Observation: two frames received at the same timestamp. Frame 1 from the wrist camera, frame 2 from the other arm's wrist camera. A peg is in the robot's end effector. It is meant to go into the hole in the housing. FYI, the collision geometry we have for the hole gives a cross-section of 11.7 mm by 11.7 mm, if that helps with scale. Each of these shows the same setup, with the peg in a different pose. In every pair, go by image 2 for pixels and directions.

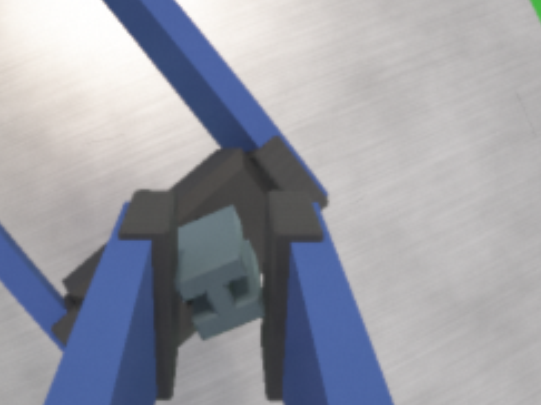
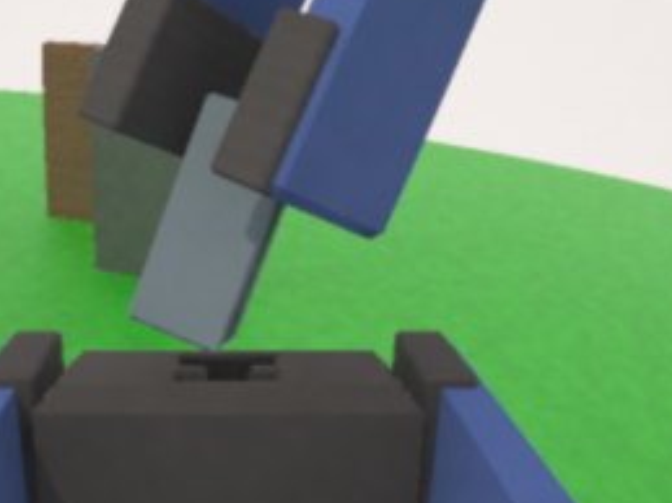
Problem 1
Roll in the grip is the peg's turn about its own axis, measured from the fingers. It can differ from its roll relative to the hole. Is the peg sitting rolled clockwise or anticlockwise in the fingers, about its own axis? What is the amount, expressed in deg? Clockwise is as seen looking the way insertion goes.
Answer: 24° anticlockwise
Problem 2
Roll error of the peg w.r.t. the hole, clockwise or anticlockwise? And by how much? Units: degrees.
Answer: 13° clockwise
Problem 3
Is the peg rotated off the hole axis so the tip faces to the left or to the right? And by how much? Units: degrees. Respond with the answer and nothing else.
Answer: 20° left
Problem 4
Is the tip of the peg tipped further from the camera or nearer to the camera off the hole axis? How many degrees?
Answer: 2° further
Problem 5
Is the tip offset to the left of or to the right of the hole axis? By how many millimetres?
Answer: 5 mm left
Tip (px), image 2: (182, 329)
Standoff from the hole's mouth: 5 mm

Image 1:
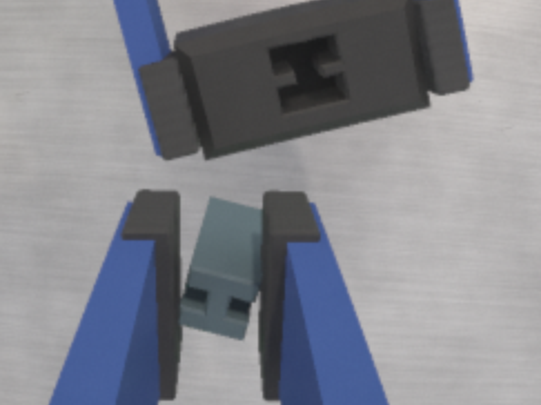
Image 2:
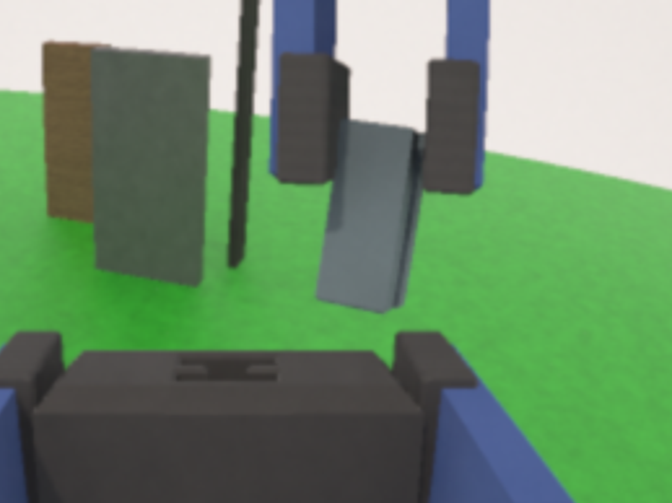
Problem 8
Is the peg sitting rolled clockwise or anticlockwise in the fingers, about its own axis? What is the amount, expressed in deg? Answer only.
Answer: 13° clockwise
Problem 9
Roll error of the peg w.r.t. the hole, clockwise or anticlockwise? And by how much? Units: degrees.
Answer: 27° clockwise
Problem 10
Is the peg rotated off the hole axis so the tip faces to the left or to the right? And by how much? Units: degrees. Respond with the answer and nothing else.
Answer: 7° left
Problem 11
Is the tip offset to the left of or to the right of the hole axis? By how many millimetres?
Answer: 17 mm right
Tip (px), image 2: (360, 304)
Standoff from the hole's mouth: 3 mm

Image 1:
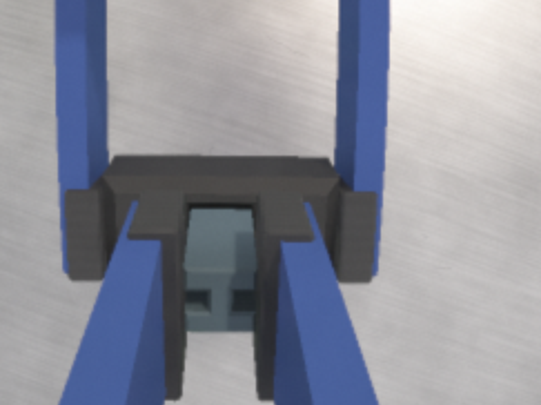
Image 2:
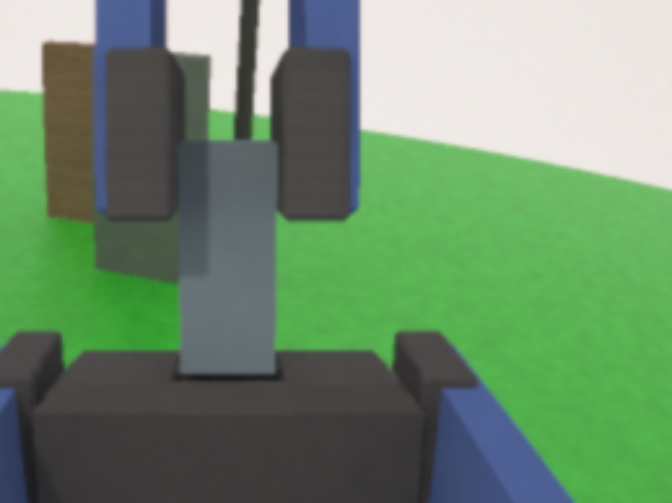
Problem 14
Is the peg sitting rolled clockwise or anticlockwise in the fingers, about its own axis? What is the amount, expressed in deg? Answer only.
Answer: 0°
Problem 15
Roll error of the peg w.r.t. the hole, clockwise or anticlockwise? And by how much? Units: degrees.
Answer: 0°
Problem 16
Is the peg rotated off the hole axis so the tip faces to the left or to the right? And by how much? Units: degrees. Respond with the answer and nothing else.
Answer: 0°
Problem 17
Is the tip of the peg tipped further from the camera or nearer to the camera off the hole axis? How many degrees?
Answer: 0°
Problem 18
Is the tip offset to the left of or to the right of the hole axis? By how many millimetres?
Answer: 0 mm
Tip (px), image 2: (227, 365)
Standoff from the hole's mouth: 0 mm

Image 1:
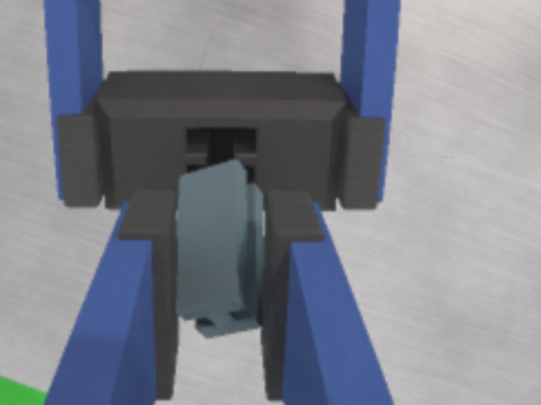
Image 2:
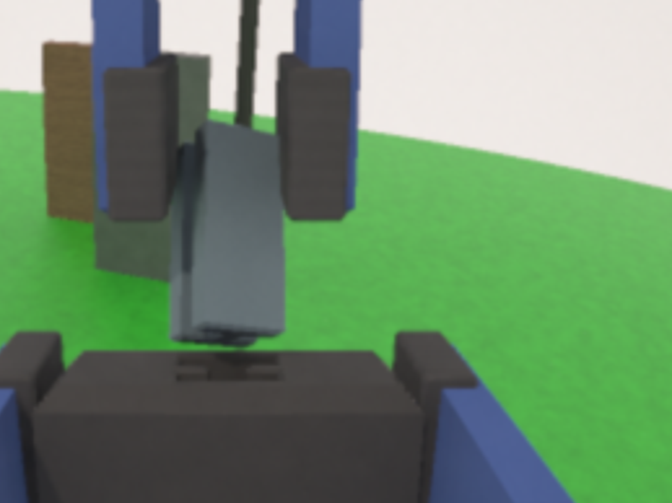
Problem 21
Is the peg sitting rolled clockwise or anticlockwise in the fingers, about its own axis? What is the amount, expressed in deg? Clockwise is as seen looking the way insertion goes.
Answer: 26° anticlockwise
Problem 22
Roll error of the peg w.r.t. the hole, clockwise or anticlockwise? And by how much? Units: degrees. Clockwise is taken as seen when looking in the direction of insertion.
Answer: 26° anticlockwise
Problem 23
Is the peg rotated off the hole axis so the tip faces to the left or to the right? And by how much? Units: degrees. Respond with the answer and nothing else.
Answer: 0°
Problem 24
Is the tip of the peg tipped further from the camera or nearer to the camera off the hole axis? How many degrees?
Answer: 24° nearer
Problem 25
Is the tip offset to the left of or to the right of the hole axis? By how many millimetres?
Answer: 0 mm
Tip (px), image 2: (226, 338)
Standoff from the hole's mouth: 3 mm

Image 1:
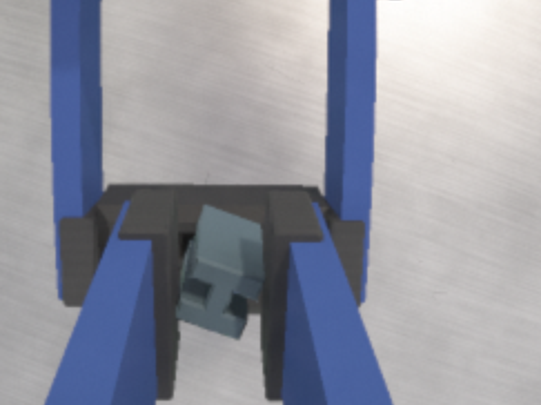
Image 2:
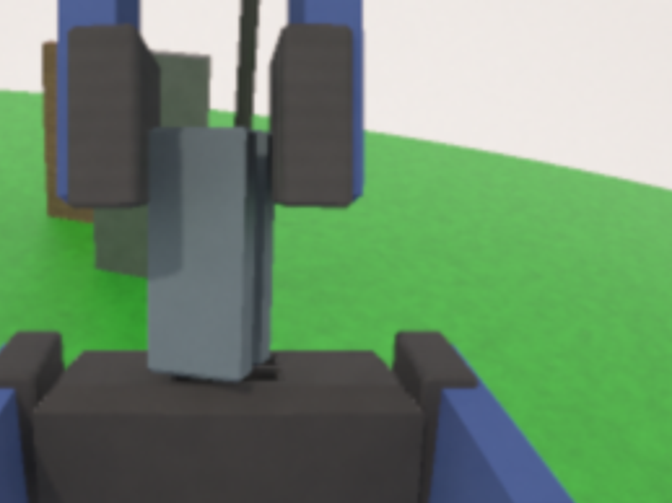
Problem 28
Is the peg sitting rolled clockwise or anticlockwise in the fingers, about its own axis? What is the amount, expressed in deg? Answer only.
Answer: 20° clockwise
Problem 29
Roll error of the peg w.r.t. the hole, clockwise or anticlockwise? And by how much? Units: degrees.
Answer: 20° clockwise
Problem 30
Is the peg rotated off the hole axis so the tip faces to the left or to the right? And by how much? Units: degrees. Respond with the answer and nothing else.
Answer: 1° left
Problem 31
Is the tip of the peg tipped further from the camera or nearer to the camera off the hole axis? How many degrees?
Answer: 0°
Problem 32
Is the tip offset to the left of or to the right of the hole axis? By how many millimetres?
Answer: 2 mm left
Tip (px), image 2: (210, 366)
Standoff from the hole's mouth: 1 mm
